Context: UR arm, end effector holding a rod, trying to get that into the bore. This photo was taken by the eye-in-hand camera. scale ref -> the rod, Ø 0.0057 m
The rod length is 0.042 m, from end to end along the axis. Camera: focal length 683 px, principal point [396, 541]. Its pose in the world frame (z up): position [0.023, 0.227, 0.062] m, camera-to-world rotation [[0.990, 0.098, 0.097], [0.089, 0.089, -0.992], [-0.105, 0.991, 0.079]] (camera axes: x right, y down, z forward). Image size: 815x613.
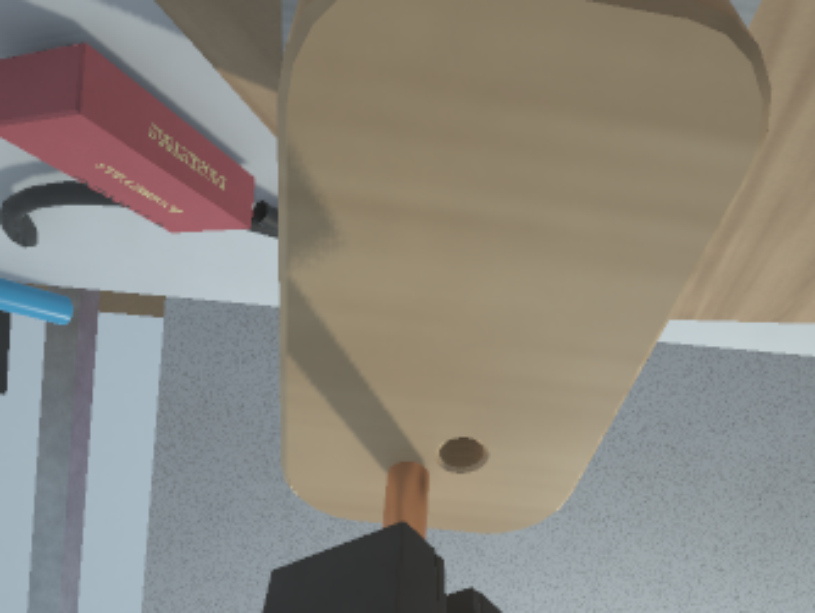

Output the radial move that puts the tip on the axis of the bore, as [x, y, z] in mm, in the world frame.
[6.4, 3.4, -2.7]
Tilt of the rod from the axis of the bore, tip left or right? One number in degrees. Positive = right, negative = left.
2
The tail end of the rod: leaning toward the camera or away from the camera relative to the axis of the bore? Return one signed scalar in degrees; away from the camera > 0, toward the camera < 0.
-3
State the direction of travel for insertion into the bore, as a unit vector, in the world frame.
[0.00, -0.63, -0.78]
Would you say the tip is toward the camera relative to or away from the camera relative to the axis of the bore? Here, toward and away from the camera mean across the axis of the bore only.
Away
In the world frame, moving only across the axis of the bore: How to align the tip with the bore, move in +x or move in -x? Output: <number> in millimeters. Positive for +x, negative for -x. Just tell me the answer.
6.4
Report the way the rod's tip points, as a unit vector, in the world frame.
[0.05, -0.66, -0.75]
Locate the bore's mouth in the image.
[461, 456]
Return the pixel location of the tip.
[408, 473]
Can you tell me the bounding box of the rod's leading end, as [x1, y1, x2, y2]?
[390, 461, 426, 485]
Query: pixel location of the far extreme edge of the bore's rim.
[461, 470]
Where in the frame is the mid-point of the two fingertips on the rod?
[392, 593]
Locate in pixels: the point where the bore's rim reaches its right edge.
[484, 455]
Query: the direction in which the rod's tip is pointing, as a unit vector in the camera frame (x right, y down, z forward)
[0.07, -0.80, 0.60]
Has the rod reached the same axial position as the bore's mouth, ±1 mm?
Yes
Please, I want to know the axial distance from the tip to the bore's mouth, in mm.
0.3 mm
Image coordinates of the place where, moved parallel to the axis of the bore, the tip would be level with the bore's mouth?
[408, 472]
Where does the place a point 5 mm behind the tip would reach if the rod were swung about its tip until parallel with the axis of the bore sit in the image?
[407, 503]
